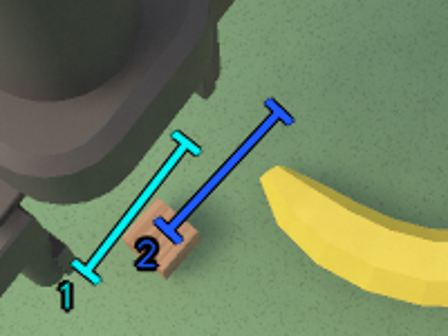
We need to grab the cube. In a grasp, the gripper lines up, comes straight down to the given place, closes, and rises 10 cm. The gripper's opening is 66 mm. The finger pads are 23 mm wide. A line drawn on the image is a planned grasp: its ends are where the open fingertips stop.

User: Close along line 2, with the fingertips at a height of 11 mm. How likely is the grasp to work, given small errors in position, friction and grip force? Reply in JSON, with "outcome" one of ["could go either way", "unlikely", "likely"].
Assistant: {"outcome": "unlikely"}
